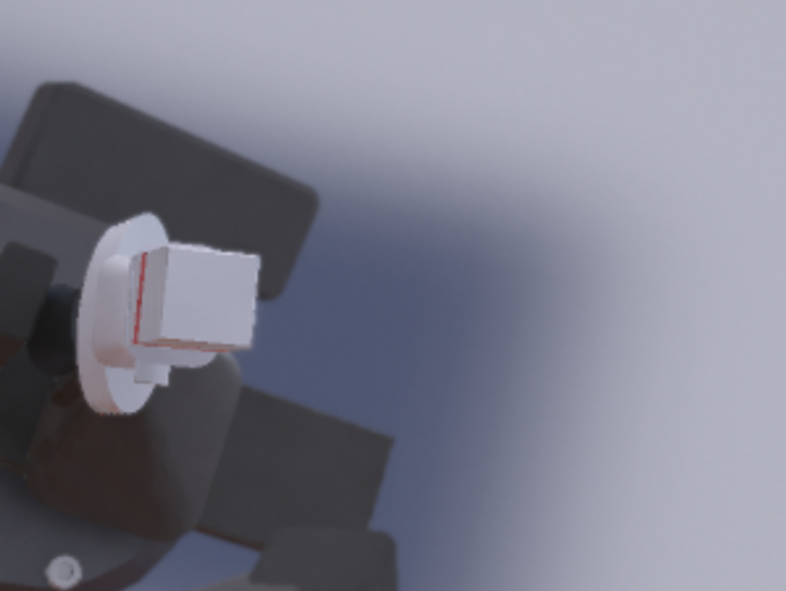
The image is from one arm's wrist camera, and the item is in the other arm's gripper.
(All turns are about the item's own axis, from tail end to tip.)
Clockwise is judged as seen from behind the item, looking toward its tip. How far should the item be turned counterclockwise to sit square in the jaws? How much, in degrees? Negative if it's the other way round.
15
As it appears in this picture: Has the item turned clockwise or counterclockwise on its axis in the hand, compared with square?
counterclockwise
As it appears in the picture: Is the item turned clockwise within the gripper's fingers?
no
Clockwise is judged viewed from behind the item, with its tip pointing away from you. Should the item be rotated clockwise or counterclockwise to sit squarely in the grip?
counterclockwise
